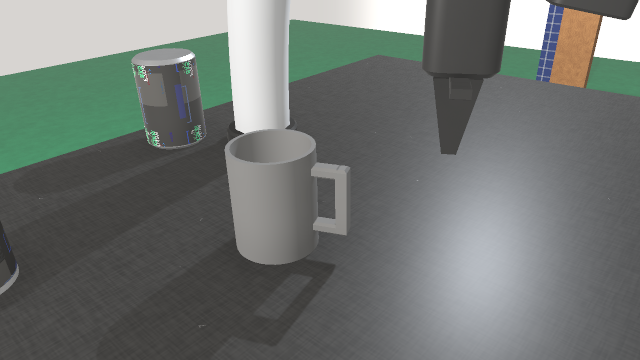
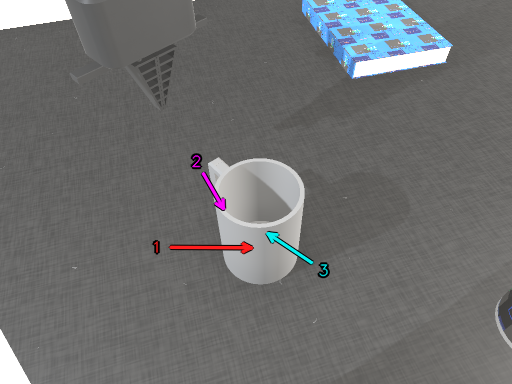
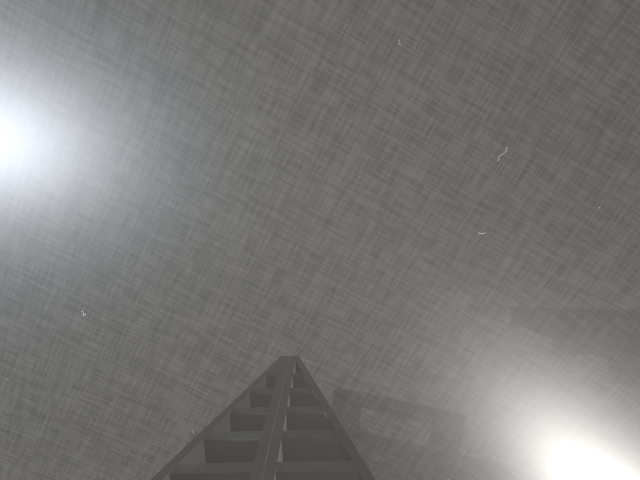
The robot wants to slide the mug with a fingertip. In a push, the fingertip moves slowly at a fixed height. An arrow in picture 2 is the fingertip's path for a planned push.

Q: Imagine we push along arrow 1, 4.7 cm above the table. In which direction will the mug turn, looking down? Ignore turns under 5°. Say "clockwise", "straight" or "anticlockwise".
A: anticlockwise
